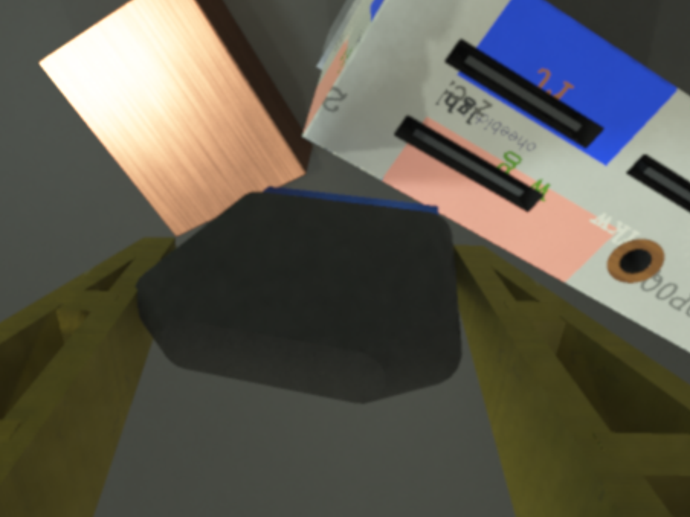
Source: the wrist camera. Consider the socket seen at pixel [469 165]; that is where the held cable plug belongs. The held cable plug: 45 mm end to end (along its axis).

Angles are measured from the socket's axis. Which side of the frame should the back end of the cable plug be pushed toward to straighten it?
Right

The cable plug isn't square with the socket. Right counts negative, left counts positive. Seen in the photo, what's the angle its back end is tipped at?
5°

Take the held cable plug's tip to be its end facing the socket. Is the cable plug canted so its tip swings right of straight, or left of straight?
Right

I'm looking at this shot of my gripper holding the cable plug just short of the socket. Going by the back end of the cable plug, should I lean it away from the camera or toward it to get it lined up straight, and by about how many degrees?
Away from the camera, 13°

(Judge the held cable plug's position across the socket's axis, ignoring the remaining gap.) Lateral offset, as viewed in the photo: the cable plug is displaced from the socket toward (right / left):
Left

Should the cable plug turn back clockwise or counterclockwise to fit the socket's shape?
clockwise

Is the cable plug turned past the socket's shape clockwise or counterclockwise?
counterclockwise
